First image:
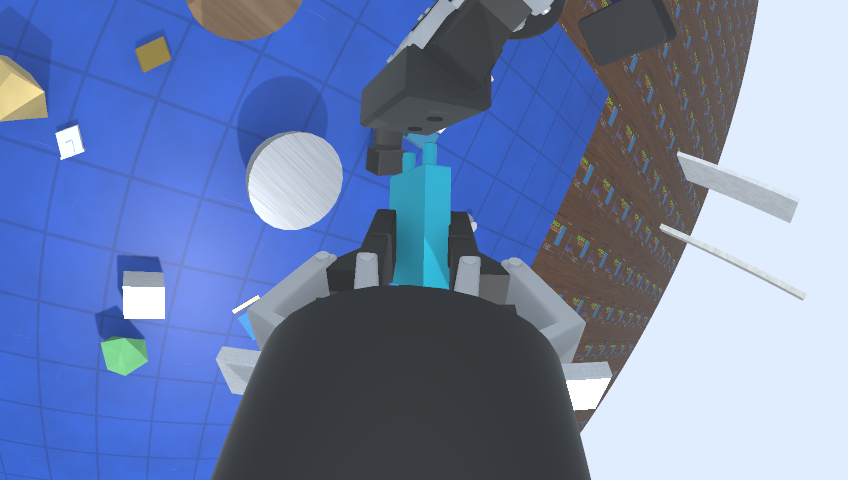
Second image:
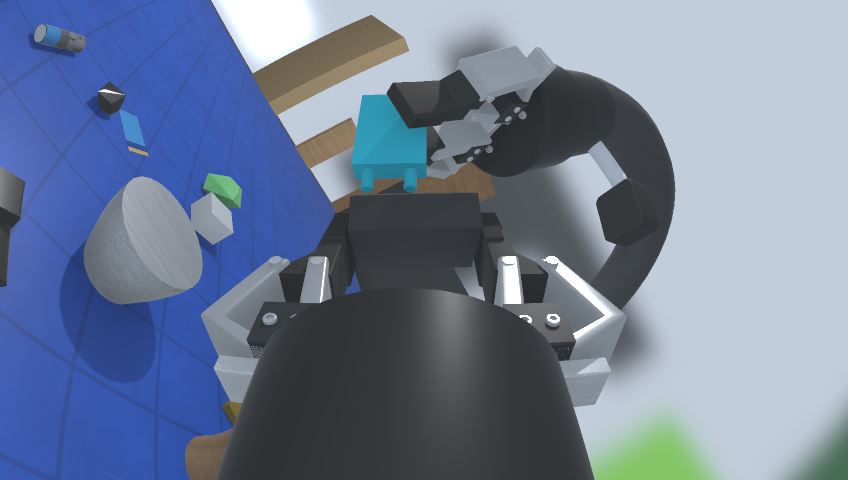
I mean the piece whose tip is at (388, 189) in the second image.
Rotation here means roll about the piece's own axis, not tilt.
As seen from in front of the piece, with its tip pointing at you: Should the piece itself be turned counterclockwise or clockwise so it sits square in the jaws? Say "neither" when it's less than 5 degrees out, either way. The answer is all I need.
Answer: clockwise
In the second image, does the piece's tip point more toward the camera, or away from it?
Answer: toward
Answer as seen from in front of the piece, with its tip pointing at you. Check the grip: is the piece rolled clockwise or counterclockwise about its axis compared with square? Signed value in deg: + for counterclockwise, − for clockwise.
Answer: 29
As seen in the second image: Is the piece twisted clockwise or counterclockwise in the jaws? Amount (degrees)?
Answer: 29 degrees counterclockwise
